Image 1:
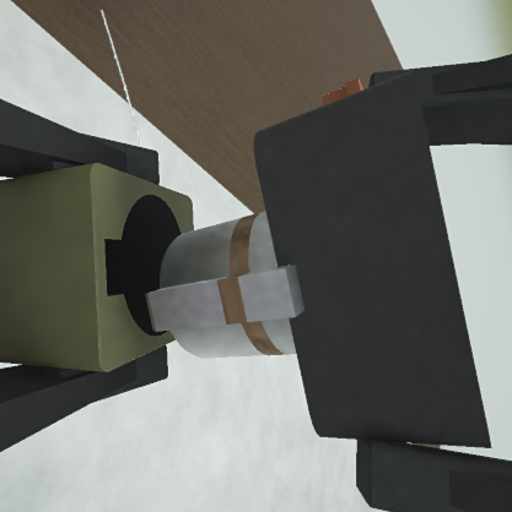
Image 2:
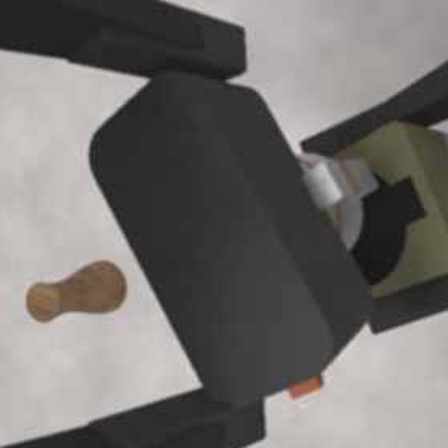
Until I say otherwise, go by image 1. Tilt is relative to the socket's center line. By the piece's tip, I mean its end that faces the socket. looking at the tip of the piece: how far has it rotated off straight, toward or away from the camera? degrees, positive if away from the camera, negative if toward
+10°

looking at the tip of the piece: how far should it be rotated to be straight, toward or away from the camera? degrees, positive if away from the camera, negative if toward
-10°

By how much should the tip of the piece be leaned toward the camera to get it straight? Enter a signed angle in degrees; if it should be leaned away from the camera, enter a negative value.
10°

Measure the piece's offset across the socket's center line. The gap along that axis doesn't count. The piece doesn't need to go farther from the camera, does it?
No, it doesn't.

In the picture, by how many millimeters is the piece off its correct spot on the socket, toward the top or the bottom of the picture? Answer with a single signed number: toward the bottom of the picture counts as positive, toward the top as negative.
+7.3 mm

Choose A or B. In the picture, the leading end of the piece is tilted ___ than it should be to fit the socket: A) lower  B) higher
A

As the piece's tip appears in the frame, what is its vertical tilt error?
Tip tilted down

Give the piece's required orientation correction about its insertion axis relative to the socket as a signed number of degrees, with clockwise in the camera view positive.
5°

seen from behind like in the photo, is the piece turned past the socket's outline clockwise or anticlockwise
anticlockwise

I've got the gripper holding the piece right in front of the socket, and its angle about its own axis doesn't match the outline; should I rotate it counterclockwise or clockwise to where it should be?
Rotate it 5° clockwise.
